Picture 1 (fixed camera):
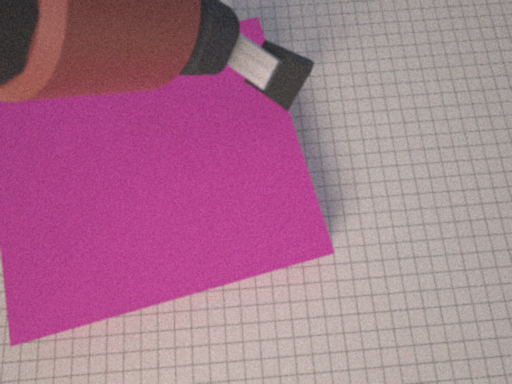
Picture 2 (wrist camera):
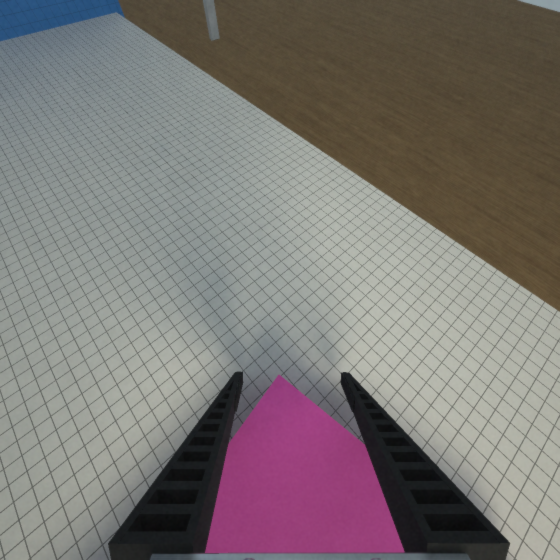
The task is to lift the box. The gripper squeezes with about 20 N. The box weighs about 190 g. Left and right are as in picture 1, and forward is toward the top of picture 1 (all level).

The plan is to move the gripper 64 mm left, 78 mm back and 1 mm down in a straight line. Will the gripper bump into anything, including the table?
Yes.
